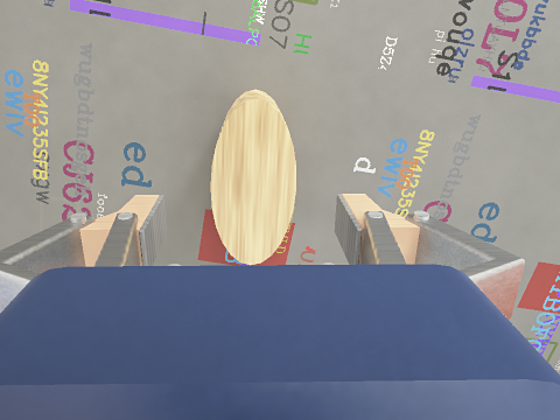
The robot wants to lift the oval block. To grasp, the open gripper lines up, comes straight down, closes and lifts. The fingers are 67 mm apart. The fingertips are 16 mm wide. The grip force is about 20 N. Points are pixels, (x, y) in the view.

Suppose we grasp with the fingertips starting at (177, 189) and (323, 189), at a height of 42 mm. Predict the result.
The fingers miss it, and close on air.
